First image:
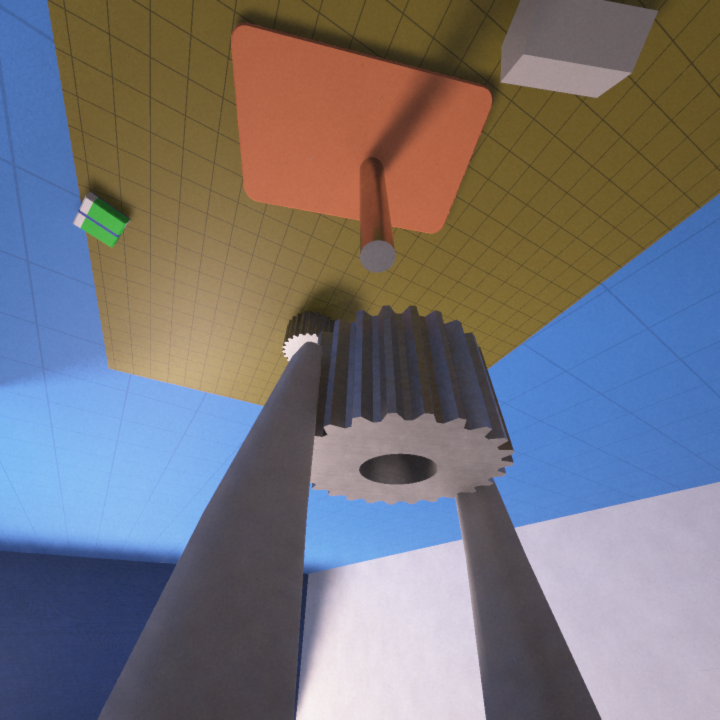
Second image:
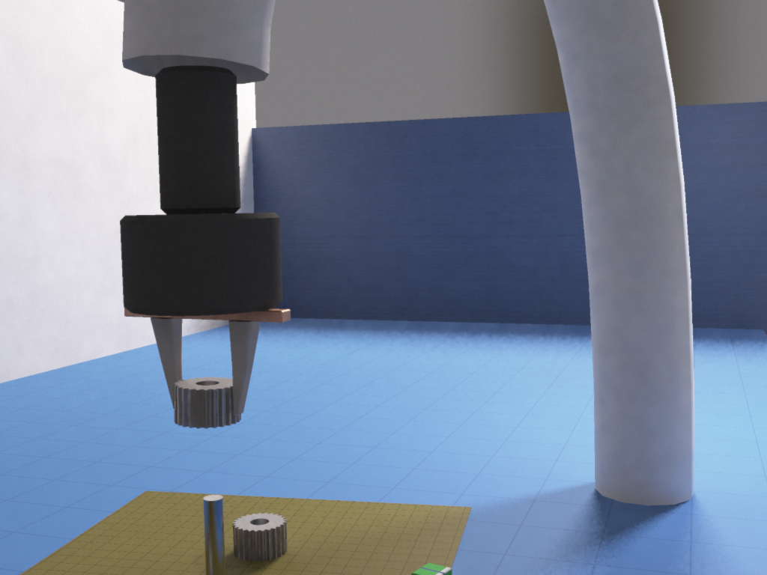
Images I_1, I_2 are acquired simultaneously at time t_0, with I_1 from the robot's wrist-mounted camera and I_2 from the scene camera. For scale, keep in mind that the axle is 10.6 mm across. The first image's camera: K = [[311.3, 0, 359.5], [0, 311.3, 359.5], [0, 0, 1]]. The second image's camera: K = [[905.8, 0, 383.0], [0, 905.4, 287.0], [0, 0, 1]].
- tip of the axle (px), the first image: (377, 257)
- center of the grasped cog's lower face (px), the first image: (392, 372)
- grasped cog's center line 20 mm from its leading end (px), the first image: (397, 467)
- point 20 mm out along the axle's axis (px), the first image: (380, 300)
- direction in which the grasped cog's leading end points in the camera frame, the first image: [0.02, -0.75, 0.66]
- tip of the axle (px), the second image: (213, 497)
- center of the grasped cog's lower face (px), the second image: (207, 420)
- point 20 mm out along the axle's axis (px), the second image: (211, 461)
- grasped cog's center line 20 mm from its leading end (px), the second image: (207, 384)
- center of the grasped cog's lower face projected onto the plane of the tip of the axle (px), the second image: (210, 497)
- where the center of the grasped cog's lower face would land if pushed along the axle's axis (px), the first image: (382, 258)
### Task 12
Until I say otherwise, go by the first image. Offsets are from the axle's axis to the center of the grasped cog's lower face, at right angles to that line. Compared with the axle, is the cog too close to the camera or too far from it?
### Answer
Too far
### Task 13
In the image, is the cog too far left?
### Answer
No
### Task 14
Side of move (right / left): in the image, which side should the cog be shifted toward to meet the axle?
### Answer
Left
